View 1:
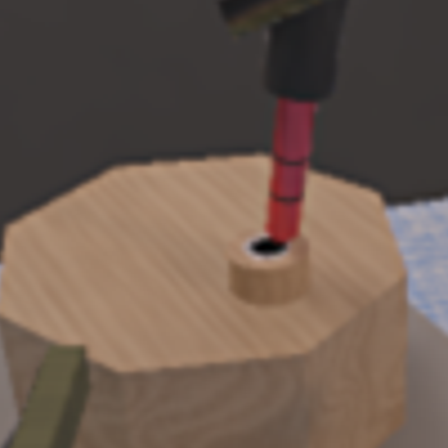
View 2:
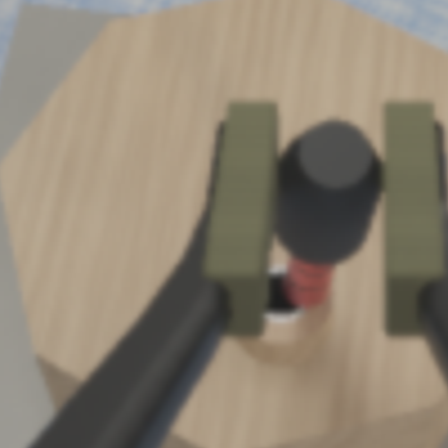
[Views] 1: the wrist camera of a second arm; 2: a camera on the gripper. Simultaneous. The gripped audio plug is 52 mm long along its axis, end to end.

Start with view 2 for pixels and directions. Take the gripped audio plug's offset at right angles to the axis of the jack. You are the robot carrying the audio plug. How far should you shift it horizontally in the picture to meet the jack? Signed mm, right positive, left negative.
-3.5 mm
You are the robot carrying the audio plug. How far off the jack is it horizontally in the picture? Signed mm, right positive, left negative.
+3.5 mm
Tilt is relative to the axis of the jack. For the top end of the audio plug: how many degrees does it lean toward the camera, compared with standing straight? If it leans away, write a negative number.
+9°
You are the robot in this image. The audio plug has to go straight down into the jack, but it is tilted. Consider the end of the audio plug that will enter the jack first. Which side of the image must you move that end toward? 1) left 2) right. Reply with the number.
2
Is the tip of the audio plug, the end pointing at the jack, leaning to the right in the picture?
No
